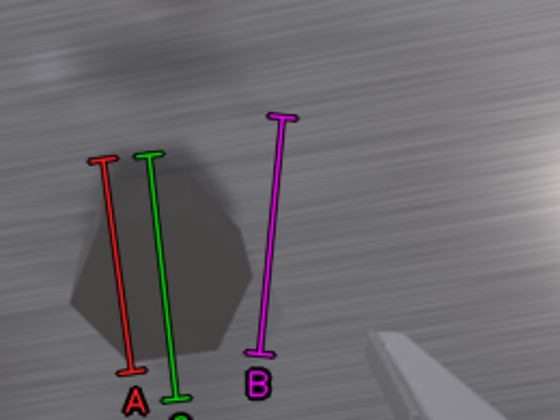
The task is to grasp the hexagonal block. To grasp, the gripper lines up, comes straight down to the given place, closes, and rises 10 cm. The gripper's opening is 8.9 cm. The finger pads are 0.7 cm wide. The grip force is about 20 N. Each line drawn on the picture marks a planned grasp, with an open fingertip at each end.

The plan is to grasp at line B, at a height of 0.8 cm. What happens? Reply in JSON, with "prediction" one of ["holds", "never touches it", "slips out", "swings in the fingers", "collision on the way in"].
{"prediction": "never touches it"}
